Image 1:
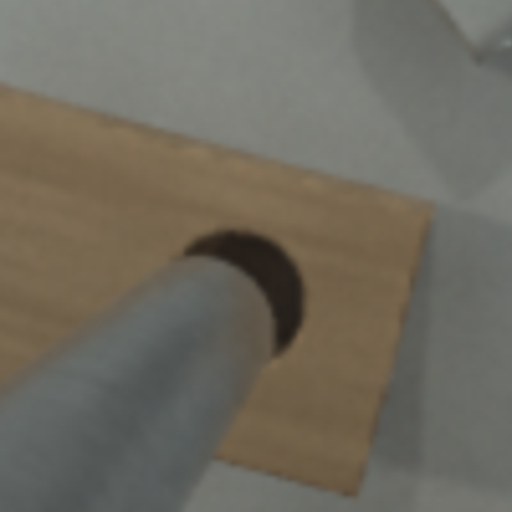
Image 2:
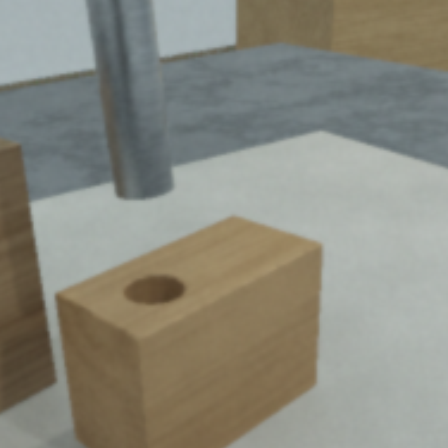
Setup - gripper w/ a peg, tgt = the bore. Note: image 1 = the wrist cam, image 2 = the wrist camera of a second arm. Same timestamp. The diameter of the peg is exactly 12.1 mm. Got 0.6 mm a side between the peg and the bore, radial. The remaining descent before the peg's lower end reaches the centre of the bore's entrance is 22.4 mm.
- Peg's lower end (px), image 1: (198, 331)
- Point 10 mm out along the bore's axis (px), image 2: (151, 246)
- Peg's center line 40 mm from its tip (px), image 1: (86, 456)
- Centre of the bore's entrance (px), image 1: (234, 301)

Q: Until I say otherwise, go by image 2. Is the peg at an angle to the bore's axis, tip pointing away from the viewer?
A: No

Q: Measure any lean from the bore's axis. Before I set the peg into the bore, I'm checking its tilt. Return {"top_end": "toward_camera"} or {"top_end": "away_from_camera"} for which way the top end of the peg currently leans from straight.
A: {"top_end": "away_from_camera"}
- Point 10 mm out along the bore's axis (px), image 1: (219, 311)
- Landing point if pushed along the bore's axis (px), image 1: (237, 306)

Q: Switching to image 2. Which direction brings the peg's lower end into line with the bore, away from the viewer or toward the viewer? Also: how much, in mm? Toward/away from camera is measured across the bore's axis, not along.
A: Toward, 0.1 mm
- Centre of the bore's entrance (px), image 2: (154, 288)
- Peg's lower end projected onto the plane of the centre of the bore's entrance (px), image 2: (152, 288)

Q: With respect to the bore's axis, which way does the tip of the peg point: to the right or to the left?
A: Right
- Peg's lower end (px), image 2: (144, 190)
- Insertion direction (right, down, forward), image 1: [0.03, 0.17, 0.99]
